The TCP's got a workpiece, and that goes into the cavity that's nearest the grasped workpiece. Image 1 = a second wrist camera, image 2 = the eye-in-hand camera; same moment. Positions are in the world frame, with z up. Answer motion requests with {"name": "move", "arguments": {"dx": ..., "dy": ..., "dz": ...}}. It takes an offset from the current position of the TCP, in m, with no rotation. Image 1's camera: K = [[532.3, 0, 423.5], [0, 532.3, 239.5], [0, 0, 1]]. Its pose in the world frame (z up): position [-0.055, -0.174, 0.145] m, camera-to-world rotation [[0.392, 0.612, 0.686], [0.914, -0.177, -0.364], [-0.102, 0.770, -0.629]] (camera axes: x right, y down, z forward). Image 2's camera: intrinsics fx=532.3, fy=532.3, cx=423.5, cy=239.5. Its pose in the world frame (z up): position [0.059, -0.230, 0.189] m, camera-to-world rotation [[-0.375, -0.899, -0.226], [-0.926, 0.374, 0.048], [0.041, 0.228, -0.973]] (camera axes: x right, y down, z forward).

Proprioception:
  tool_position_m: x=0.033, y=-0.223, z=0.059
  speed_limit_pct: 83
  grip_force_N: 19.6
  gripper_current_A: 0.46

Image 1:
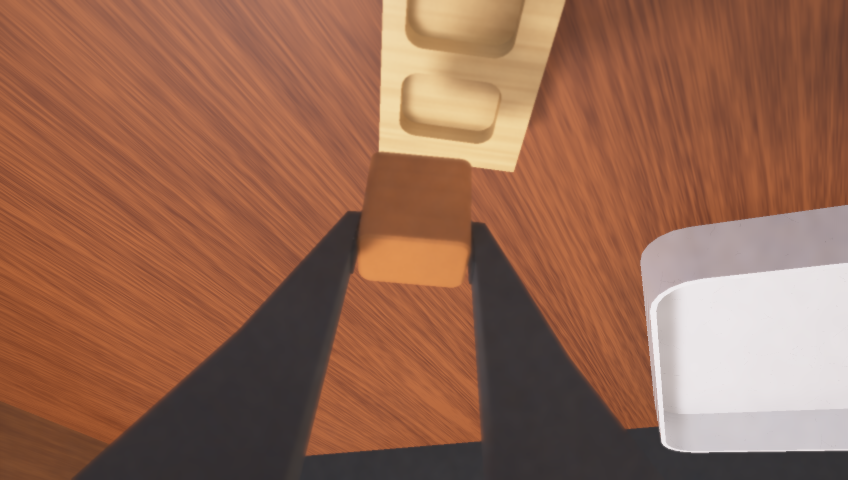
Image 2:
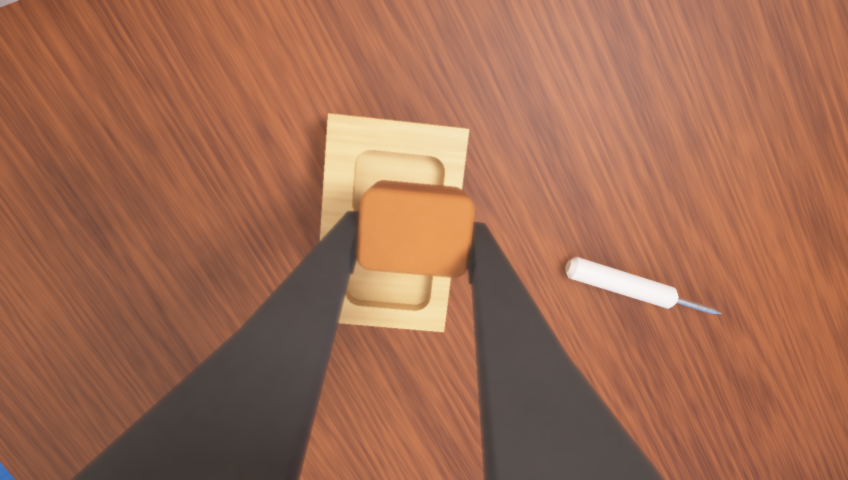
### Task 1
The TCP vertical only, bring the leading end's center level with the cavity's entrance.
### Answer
{"name": "move", "arguments": {"dx": 0.000, "dy": 0.000, "dz": -0.035}}
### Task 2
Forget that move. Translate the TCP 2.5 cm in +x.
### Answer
{"name": "move", "arguments": {"dx": 0.025, "dy": 0.000, "dz": 0.000}}
